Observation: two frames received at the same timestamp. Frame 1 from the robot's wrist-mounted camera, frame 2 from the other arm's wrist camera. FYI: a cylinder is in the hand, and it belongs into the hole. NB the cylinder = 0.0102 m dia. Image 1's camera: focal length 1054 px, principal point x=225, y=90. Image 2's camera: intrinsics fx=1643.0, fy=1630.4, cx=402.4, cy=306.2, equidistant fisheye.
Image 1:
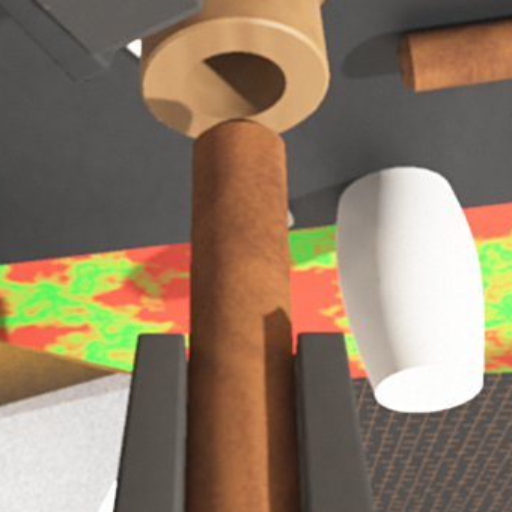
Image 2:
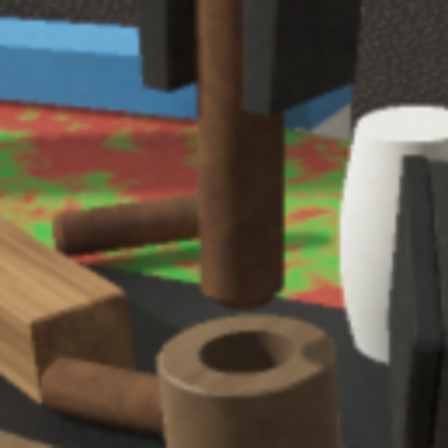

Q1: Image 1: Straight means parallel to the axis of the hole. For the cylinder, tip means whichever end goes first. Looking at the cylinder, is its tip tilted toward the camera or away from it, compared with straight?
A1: toward

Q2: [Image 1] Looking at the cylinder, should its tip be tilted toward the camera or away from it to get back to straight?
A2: away

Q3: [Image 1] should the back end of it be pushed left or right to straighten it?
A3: right

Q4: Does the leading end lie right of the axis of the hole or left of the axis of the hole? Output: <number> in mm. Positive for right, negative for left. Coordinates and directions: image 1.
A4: 0.0
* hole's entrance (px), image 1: x=234, y=86
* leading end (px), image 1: x=238, y=135
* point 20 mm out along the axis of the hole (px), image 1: x=244, y=232
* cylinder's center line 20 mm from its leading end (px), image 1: x=240, y=297
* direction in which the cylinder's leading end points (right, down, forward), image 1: [0.00, -0.78, 0.62]
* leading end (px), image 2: x=242, y=298
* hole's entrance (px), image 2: x=246, y=351
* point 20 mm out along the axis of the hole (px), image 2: x=235, y=201
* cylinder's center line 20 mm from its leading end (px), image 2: x=241, y=143
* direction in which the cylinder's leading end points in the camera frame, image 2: [-0.03, 0.91, 0.42]
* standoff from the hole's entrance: 7.2 mm
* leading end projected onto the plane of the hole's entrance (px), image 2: x=246, y=351
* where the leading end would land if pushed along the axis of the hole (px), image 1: x=235, y=87
